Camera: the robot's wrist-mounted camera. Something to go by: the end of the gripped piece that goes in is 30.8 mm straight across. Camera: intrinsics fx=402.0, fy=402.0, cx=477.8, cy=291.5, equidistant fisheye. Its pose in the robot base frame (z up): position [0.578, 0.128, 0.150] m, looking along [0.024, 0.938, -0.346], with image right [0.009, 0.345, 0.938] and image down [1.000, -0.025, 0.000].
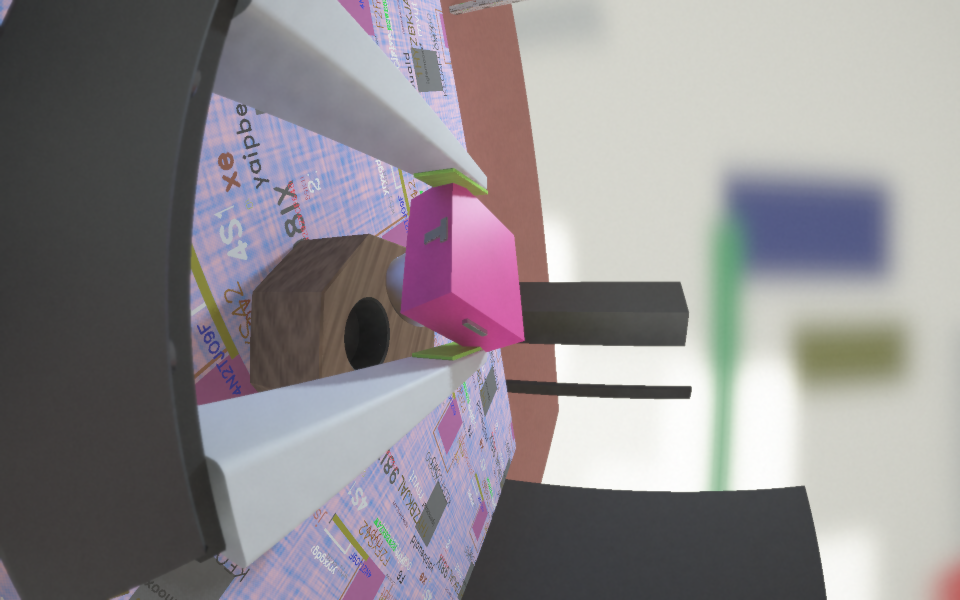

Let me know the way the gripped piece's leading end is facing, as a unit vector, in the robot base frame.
[0.33, 0.16, -0.93]
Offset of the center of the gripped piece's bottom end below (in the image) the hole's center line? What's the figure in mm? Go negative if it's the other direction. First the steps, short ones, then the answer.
Leading end at (410, 292), hole at (368, 336)
Gap along the axis ≈ 22.4 mm
Pushed straight in, it lands at (367, 292)
Its miss has a component of 44.3 px up in the image
Scale that way ≈ 2.27 px/mm
Offset = 44.3 / 2.27 = 19.5 mm
So: -19.5
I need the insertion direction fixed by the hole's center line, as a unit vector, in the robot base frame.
[0.00, 0.00, -1.00]
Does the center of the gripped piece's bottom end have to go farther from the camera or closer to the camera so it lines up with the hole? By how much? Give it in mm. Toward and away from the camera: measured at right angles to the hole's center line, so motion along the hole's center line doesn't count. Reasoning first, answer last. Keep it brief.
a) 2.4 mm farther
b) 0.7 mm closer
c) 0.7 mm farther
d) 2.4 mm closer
Leading end at (410, 292), hole at (368, 336)
Gap along the axis ≈ 22.4 mm
Pushed straight in, it lands at (367, 292)
Its miss has a component of 3.1 px closer to the camera
Scale that way ≈ 1.31 px/mm
Offset = 3.1 / 1.31 = 2.4 mm
So: a
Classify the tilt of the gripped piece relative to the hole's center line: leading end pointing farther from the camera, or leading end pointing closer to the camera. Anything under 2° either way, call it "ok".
farther
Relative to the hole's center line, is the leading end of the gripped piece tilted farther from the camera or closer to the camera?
farther
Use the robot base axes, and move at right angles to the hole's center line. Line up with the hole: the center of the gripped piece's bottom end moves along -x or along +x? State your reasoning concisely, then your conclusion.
Move down in the image ≈ 19.6 mm, along [1.00, -0.09, 0.00]
Move farther from the camera ≈ 2.4 mm, along [0.09, 1.00, 0.00]
x: 19.6 × 1.0 + 2.4 × 0.09 = 19.8 mm
So: +x
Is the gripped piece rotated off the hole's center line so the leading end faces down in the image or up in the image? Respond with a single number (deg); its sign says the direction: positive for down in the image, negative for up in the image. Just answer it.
18
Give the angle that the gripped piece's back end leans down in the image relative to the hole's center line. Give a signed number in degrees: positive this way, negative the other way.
-18
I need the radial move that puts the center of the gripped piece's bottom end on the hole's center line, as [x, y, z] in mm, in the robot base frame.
[19.7, 0.5, 0.0]
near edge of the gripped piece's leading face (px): (386, 291)
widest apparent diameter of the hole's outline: 74 px
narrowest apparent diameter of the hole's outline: 43 px
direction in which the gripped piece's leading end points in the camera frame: [-0.82, 0.32, 0.48]
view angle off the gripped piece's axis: 53°
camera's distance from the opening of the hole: 18.1 cm
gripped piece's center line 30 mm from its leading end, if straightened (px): (479, 292)
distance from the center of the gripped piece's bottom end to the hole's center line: 19.7 mm
